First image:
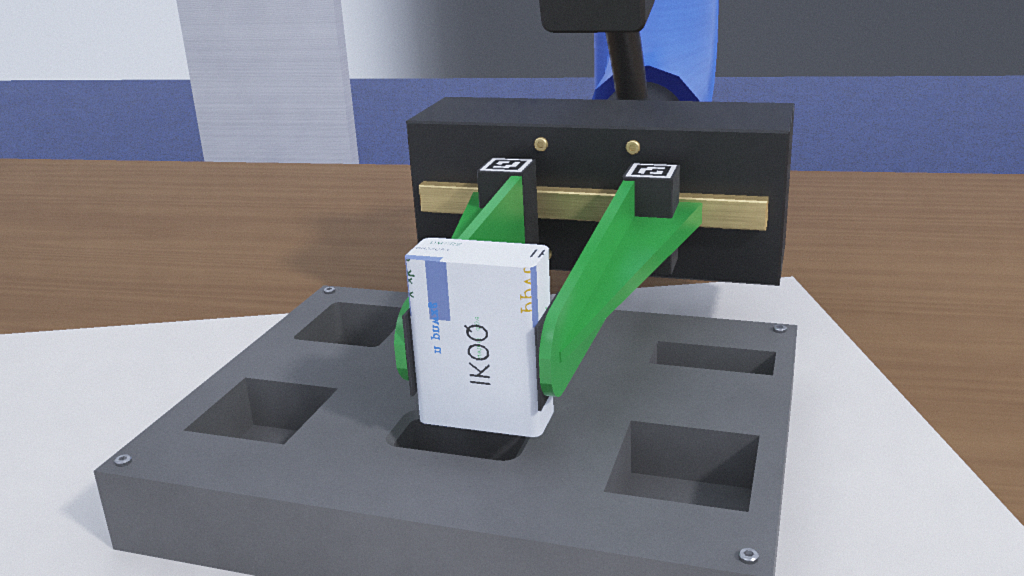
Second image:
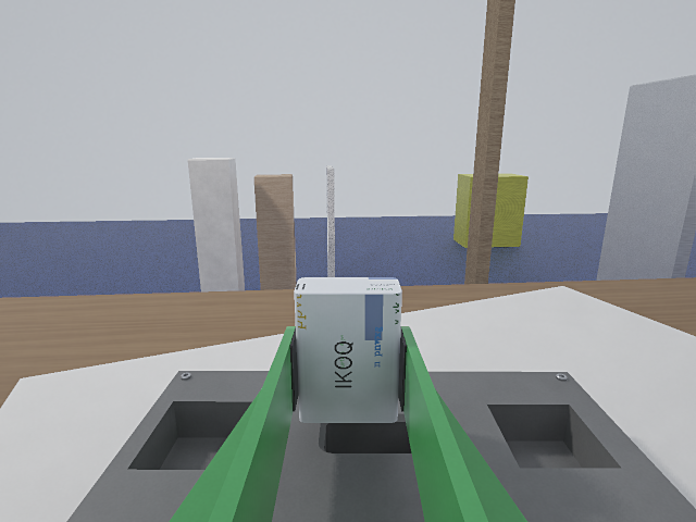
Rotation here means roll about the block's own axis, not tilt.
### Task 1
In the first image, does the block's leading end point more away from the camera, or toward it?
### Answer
Away
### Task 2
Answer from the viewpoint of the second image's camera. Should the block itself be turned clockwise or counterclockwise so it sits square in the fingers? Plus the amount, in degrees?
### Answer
0°
